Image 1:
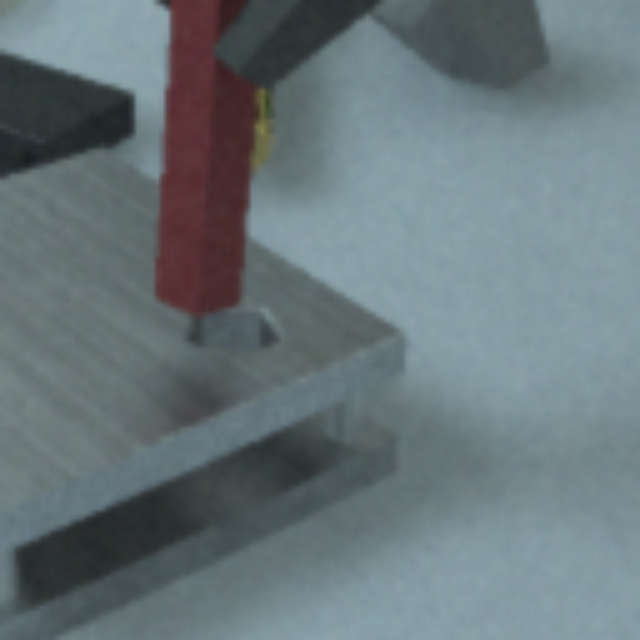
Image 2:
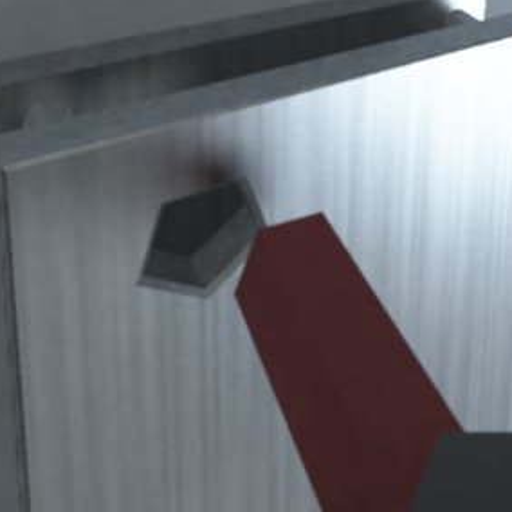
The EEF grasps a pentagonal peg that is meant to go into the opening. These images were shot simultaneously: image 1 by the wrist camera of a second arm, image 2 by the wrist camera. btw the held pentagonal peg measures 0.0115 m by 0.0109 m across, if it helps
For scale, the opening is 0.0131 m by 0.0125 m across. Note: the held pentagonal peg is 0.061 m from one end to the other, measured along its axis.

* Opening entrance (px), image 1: (233,329)
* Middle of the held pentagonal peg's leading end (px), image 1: (197,297)
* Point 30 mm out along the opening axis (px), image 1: (237,133)
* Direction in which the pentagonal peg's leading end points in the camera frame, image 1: [-0.04, 0.90, 0.44]
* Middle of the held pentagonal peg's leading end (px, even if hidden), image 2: (286,257)
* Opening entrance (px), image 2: (206,239)
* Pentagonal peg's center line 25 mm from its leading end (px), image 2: (386,446)
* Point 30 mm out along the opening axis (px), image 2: (316,460)
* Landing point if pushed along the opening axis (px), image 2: (262,218)
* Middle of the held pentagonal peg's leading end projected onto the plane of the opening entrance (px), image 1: (197,344)
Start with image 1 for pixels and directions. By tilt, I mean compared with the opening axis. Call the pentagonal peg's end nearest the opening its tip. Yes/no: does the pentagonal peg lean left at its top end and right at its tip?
no
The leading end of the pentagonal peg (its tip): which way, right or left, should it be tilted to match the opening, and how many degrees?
Right, 3.3°
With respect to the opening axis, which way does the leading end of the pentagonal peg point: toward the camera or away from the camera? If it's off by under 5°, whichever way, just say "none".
none
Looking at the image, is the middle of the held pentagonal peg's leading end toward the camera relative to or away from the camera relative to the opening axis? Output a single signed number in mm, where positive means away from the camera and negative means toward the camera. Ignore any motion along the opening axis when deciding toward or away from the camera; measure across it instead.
-4.0
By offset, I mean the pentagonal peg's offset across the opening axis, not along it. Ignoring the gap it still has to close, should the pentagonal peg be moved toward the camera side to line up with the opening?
No
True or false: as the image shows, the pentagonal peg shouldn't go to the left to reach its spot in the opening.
True
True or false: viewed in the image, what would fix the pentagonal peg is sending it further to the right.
True
